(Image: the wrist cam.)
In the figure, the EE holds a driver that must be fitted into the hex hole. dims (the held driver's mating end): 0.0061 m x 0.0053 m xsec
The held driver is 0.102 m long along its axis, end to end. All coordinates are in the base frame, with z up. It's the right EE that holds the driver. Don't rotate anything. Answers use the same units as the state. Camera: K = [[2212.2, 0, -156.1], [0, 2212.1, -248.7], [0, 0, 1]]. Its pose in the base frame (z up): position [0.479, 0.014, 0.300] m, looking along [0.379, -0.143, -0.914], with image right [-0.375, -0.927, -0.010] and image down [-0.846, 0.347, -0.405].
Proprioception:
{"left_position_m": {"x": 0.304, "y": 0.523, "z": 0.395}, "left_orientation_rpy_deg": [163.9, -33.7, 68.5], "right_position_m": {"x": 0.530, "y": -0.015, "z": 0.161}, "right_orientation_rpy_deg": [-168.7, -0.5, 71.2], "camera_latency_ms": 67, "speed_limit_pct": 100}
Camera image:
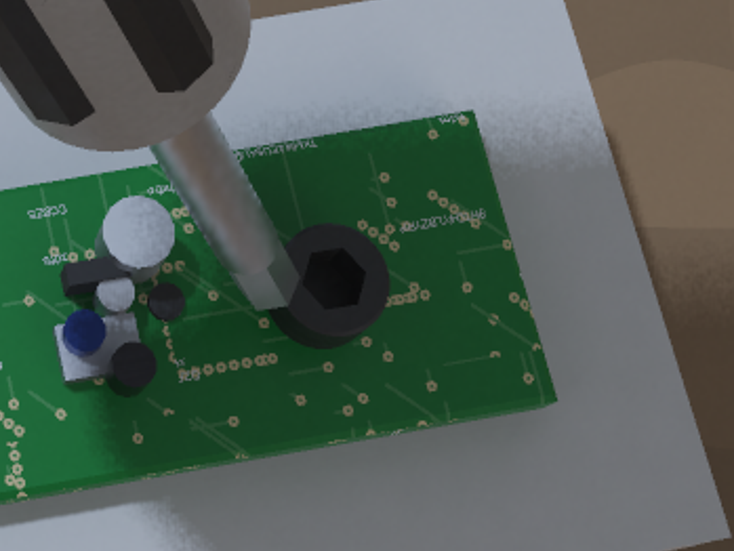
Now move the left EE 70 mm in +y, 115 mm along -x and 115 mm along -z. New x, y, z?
{"x": 0.189, "y": 0.593, "z": 0.280}
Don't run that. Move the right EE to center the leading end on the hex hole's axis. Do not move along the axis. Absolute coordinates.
{"x": 0.528, "y": -0.022, "z": 0.161}
